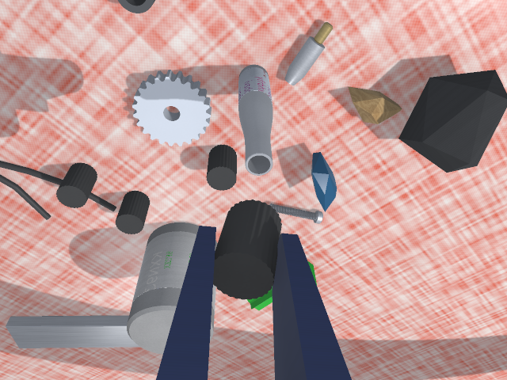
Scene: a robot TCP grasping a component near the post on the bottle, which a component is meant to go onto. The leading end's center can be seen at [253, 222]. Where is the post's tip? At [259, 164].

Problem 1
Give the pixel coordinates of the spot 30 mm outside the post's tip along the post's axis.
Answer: [262, 212]
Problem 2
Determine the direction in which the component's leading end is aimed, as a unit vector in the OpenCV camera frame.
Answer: [0.14, -0.55, 0.82]
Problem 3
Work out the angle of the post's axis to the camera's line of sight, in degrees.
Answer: 35°
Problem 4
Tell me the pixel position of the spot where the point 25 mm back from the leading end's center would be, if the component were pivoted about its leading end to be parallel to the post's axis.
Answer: [256, 282]
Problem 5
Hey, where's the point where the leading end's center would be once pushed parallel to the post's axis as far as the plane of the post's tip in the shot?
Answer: [251, 155]
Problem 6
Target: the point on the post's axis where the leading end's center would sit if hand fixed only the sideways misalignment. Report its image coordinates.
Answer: [263, 232]
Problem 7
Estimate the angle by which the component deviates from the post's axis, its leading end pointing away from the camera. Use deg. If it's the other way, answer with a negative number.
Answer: 5
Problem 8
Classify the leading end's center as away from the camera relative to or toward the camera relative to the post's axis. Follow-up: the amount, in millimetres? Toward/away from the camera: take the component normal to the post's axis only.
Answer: toward, 4.8 mm
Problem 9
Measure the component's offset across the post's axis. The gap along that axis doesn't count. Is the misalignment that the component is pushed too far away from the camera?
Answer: No
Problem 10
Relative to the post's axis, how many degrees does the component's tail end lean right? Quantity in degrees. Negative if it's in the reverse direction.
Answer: -9
